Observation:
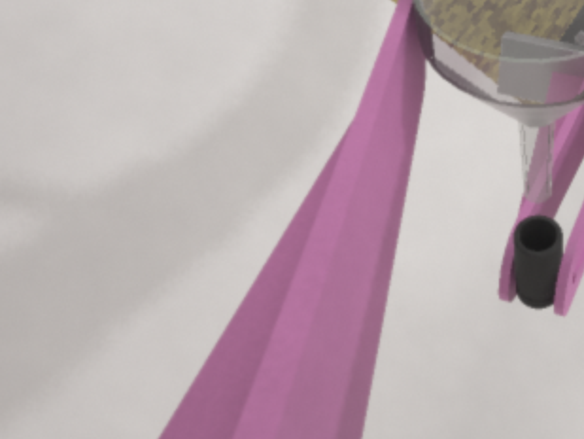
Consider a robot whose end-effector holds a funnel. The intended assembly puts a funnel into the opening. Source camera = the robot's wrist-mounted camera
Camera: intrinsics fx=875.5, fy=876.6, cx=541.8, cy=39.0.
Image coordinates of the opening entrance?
(538, 234)

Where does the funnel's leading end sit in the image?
(537, 192)

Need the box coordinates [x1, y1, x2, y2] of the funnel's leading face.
[524, 181, 550, 203]

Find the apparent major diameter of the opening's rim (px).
38 px

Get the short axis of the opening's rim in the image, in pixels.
32 px

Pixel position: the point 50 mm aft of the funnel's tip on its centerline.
(534, 18)

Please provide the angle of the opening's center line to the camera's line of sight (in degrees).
34 deg

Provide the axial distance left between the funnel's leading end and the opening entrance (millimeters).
16.1 mm

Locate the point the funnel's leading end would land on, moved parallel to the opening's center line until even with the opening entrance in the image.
(538, 234)

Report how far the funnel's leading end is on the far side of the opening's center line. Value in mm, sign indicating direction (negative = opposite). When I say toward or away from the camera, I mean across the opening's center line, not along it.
0.0
